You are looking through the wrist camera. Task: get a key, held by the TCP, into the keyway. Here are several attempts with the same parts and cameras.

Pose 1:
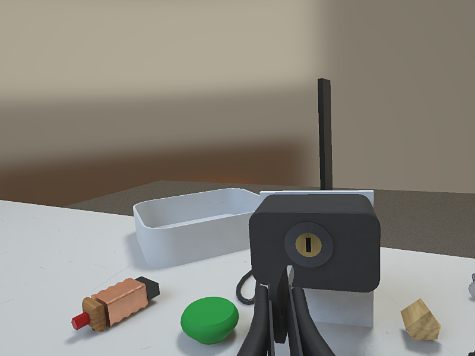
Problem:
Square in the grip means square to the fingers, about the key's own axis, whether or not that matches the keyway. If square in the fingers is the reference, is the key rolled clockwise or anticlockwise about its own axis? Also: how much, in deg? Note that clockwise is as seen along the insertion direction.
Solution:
9 deg anticlockwise
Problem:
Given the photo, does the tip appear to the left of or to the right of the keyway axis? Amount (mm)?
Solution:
5.6 mm left
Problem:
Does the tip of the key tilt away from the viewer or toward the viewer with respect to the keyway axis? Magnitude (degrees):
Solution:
0 deg
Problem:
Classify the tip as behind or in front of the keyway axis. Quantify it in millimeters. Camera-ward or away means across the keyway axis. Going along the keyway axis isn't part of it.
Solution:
9.4 mm behind
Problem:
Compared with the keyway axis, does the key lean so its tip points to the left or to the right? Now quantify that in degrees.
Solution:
2 deg right
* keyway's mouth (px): (308, 245)
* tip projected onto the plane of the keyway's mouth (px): (294, 257)

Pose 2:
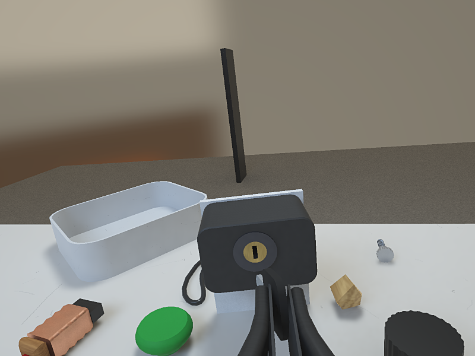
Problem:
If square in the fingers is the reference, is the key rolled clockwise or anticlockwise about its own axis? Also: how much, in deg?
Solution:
8 deg anticlockwise
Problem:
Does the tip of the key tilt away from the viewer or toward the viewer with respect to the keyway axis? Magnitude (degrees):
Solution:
16 deg away
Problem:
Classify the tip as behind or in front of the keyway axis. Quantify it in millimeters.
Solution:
1.6 mm behind
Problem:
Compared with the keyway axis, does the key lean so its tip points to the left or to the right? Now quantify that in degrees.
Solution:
12 deg left
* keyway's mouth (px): (255, 252)
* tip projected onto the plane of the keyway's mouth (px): (255, 254)

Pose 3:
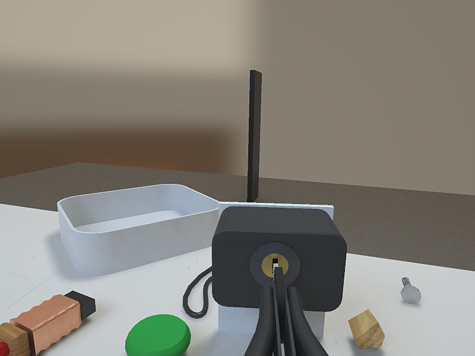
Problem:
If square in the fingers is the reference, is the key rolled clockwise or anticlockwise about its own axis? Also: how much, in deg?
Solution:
0 deg
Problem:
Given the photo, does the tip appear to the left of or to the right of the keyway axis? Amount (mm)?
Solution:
0.0 mm
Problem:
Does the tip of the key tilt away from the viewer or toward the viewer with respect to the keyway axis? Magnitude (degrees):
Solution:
0 deg
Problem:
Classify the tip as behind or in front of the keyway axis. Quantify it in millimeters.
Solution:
0.0 mm
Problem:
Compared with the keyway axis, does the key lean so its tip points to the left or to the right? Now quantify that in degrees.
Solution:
0 deg
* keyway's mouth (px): (274, 265)
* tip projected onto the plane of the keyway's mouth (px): (274, 265)

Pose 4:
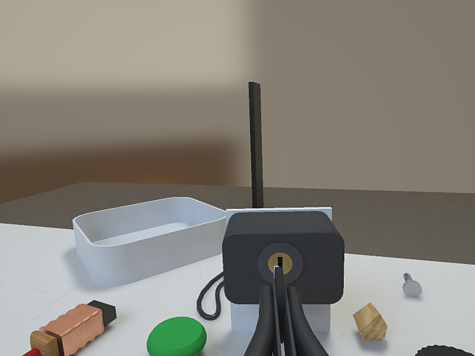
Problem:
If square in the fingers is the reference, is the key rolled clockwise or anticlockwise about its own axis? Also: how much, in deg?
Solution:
0 deg
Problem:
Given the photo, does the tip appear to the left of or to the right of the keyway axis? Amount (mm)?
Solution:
2.8 mm left
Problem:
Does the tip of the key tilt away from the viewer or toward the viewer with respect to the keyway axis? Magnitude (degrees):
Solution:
1 deg away
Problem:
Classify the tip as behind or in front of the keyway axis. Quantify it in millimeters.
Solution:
5.6 mm in front
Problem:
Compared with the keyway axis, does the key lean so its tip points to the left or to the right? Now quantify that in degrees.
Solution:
0 deg
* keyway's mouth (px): (280, 263)
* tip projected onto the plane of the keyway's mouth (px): (274, 255)

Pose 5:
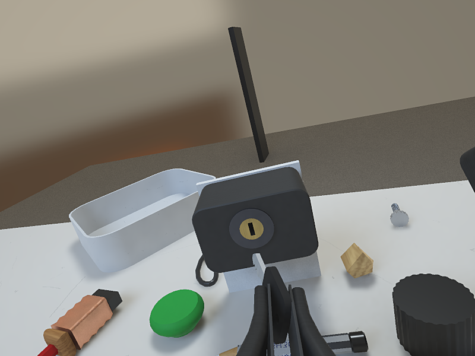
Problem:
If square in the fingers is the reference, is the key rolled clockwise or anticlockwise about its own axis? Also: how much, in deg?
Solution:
7 deg clockwise
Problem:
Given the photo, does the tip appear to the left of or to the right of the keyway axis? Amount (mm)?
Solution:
1.4 mm right
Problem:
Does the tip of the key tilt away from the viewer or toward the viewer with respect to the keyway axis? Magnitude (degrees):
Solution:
9 deg toward
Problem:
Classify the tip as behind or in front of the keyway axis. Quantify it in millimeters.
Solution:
0.1 mm behind
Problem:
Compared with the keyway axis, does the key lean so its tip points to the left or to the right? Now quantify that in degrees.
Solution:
15 deg left
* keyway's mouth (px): (251, 229)
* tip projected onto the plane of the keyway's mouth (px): (253, 229)

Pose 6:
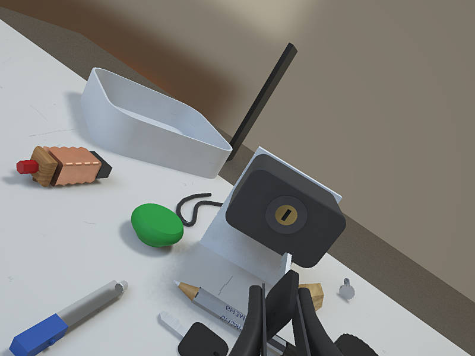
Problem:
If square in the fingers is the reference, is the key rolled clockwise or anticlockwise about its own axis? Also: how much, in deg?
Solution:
28 deg clockwise
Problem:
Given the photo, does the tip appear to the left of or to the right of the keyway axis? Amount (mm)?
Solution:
1.6 mm left
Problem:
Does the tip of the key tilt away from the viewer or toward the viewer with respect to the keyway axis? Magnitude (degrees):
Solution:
11 deg toward
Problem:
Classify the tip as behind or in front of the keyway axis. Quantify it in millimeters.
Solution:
1.9 mm behind
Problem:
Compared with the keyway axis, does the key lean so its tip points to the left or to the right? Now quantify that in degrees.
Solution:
8 deg right
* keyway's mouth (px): (286, 215)
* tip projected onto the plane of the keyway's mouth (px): (283, 218)

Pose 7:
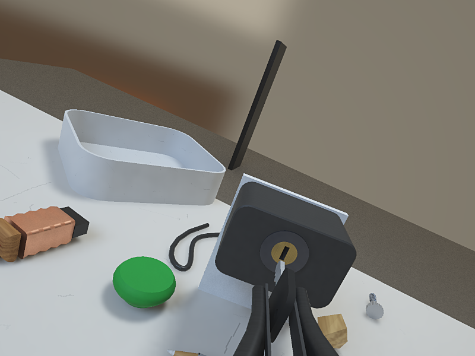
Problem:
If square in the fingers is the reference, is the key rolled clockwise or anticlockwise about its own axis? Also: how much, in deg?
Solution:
21 deg clockwise
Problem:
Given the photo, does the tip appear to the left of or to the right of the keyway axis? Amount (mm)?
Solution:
2.9 mm left
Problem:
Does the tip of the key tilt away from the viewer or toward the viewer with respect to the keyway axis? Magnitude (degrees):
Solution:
1 deg away
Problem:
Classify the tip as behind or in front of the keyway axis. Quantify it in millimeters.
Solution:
0.8 mm behind
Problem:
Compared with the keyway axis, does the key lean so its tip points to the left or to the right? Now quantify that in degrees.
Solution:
2 deg right
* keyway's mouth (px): (284, 253)
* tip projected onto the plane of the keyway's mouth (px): (278, 254)

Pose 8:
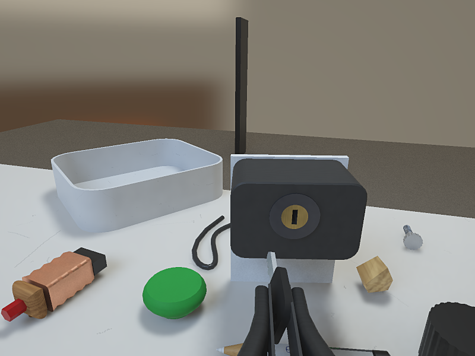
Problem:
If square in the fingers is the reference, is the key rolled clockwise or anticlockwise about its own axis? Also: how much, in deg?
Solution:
14 deg clockwise
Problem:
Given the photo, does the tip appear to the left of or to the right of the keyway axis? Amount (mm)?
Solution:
16.3 mm left
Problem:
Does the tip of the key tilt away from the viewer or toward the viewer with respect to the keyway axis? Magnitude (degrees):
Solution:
9 deg toward
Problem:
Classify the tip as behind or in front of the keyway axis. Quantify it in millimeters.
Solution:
12.3 mm behind
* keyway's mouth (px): (294, 217)
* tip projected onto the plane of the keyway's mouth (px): (268, 243)
